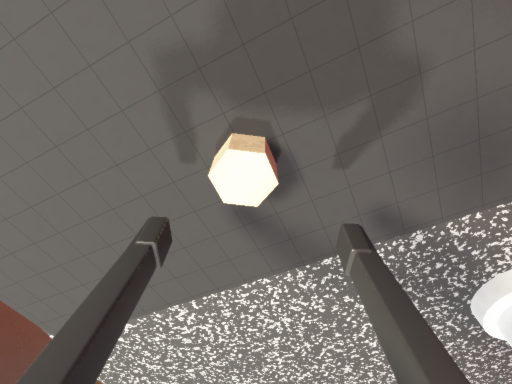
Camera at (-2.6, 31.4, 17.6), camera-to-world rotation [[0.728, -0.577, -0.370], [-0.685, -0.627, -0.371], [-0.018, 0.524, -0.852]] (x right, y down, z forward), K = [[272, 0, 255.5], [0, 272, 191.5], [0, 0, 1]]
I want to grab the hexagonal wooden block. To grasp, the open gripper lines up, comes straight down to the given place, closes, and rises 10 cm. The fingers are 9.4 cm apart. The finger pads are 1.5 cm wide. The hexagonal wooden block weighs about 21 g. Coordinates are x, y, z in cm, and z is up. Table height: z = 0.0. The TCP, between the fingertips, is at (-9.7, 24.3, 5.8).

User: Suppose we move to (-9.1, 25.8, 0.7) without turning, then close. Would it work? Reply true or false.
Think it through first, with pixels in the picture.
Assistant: Open fingertips: (180, 165) and (315, 170)
Their height above the table: 0.7 cm
Way in: clear.
The fingers overlap it by 2.1 cm from their tips.
Width at the pads: 4.3 cm
Once gripped, the pads press on it head-on.
Weight: about 21 g
Center of mass: (244, 169), 0.3 cm horizontally from the middle of where it's gripped
The pads can hold that.
Answer: true

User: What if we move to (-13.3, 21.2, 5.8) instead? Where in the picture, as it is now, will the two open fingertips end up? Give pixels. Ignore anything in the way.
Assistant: (175, 285) and (319, 290)

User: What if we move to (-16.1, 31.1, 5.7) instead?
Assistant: (3, 220) and (171, 226)

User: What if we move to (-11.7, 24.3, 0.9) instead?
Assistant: (172, 202) and (299, 206)
